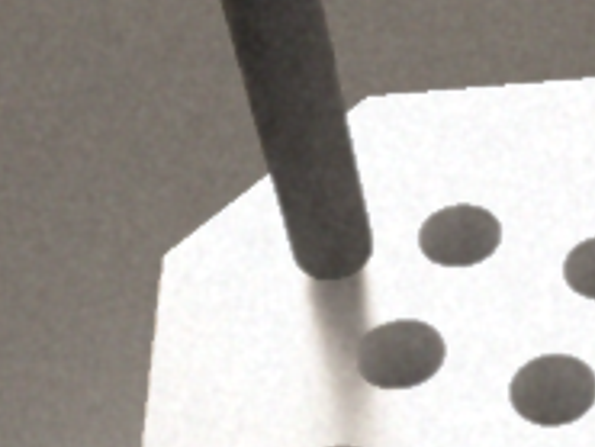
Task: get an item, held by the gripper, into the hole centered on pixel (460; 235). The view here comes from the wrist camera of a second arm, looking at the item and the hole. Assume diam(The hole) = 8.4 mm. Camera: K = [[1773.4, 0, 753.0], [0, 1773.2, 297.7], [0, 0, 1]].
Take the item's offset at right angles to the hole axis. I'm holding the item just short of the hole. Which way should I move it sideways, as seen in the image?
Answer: Right.
